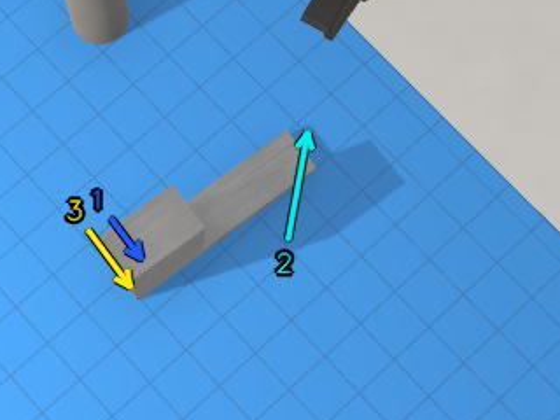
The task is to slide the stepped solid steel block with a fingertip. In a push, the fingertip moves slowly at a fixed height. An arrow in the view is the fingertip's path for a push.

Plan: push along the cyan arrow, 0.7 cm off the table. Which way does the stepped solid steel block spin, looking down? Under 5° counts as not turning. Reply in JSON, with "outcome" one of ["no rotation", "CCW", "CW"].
{"outcome": "CCW"}
